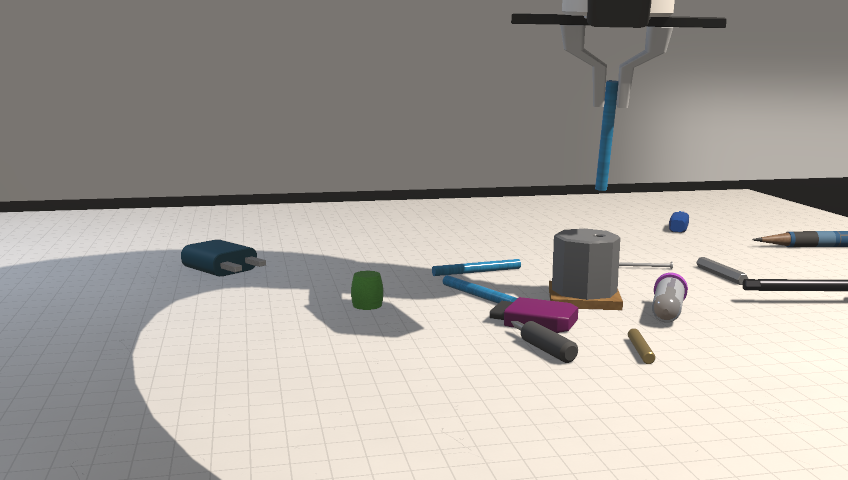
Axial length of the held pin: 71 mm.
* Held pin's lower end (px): (601, 188)
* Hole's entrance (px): (598, 235)
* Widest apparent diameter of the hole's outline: 12 px
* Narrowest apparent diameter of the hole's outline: 3 px
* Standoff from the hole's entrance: 32.4 mm
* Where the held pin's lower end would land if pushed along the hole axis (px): (598, 236)

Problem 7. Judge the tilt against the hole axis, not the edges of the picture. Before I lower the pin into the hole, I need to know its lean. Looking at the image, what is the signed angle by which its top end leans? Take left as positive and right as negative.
-3°

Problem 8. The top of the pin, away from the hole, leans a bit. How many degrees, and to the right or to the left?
3° to the right

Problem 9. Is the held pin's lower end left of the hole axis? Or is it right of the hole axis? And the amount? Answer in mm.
0.2 mm right

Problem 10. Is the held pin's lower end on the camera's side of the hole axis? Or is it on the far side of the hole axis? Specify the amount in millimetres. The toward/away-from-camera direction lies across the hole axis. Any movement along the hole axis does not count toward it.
Can't tell exactly from this view: somewhere between 12.0 mm to the camera's side and 2.0 mm to the far side. I'd look again from closer, or from another side.

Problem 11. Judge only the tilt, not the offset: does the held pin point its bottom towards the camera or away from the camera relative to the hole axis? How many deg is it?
7° away

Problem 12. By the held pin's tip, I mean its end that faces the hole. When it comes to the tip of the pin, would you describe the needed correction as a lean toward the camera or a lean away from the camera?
Toward
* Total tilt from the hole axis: 8°
